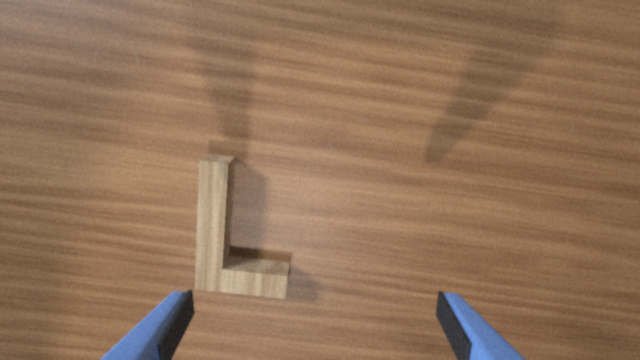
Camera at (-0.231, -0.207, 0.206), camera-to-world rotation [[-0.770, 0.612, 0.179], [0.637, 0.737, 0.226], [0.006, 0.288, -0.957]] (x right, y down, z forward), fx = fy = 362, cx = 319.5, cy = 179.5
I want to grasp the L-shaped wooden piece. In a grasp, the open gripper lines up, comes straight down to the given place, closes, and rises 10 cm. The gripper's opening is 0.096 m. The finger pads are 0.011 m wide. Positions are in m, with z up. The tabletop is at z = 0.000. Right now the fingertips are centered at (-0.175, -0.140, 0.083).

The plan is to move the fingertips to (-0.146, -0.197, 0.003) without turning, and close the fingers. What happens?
It's held firmly, and lifts cleanly.

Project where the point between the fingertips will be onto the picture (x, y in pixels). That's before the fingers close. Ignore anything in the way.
(217, 182)

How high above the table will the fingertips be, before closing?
0.003 m

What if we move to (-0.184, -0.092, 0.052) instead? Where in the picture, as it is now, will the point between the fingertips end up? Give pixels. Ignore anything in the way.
(391, 317)

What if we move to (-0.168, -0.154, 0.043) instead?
(288, 241)
